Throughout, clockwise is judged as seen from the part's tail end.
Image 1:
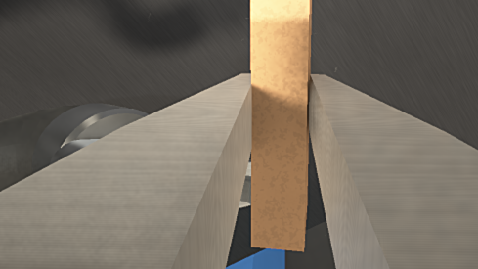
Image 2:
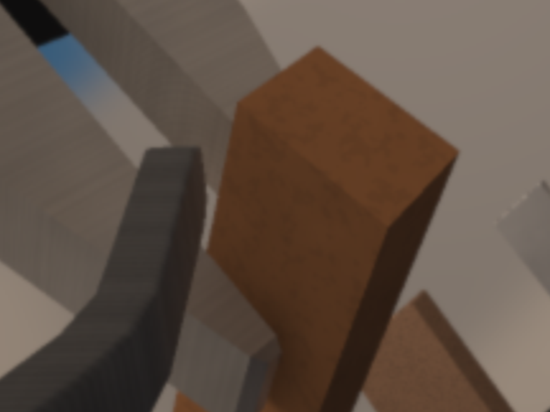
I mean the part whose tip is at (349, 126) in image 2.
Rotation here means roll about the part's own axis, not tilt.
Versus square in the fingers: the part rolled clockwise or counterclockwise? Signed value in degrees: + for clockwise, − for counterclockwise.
6

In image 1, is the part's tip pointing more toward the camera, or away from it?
away

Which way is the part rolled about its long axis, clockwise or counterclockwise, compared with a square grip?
clockwise
